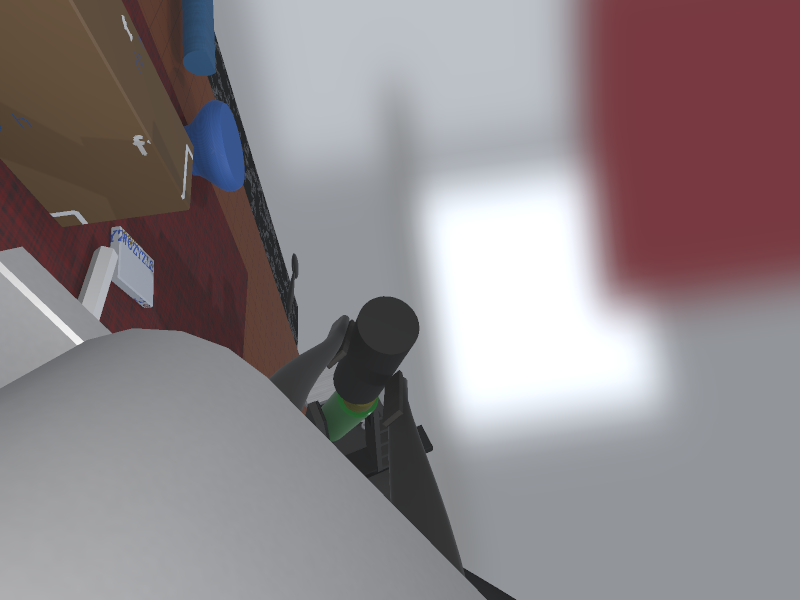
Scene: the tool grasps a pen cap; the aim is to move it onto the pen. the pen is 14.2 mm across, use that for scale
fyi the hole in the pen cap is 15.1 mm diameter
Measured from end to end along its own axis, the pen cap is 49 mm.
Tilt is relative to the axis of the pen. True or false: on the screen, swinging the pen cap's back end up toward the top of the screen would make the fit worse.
True
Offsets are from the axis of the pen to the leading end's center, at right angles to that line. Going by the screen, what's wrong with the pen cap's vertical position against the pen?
It's low
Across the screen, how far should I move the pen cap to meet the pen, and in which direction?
11 mm to the right
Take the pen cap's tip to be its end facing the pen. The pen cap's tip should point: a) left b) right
a
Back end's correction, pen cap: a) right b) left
a
